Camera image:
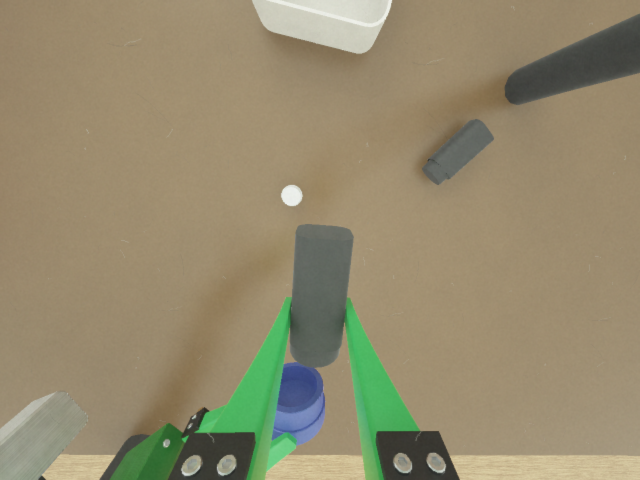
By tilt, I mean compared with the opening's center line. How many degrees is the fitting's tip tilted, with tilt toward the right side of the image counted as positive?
-4°
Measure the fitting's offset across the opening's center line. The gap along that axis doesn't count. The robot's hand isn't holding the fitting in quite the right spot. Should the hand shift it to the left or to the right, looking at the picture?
It should shift it to the left.
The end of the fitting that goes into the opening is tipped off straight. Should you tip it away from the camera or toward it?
away
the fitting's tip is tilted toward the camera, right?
yes
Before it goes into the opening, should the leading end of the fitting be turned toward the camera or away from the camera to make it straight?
away
